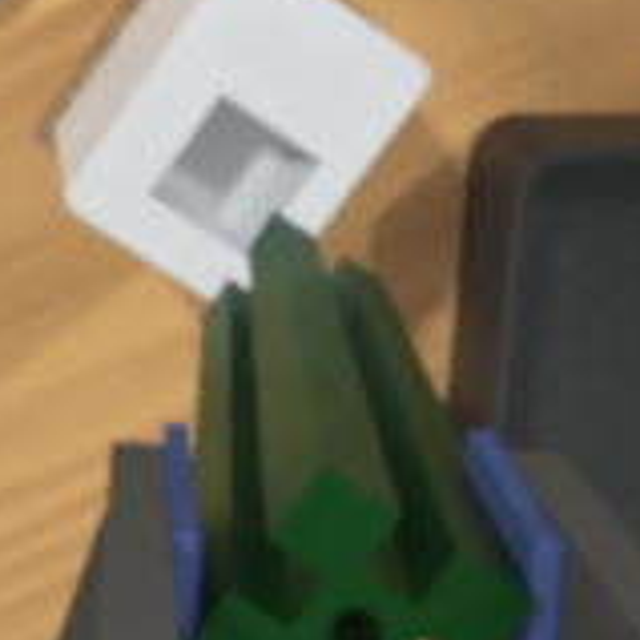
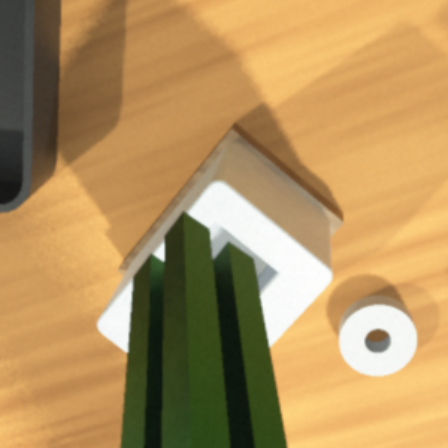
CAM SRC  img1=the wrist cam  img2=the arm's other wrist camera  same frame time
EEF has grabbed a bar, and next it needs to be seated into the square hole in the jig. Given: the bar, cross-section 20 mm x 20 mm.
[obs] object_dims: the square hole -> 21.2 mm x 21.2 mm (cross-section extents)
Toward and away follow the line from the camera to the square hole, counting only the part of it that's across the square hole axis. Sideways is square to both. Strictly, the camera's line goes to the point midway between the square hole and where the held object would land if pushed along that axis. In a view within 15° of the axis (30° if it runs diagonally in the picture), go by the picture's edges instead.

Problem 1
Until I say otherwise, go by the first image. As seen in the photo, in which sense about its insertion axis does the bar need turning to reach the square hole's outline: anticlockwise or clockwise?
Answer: clockwise

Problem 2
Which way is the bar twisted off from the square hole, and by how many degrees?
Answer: Counterclockwise, 2°

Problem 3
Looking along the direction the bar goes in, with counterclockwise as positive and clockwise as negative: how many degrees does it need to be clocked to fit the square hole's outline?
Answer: -2°

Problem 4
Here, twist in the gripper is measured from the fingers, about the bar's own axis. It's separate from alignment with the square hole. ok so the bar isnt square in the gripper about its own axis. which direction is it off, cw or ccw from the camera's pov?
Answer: cw

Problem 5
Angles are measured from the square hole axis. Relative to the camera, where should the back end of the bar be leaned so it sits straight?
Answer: Away from the camera

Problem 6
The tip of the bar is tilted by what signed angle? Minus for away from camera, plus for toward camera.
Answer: -10°

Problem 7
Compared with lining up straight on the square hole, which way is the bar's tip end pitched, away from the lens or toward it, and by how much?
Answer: Away from the lens, 10°

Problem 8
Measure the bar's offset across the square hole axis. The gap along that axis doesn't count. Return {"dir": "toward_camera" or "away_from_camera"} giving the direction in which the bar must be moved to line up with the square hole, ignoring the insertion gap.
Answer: {"dir": "toward_camera"}

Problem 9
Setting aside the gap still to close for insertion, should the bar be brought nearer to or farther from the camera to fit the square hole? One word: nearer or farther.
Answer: nearer

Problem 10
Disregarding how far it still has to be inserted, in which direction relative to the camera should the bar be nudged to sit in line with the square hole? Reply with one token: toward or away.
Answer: toward

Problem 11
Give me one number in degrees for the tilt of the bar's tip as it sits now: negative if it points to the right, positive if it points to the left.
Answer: -4°

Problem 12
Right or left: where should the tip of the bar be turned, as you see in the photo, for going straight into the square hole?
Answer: left
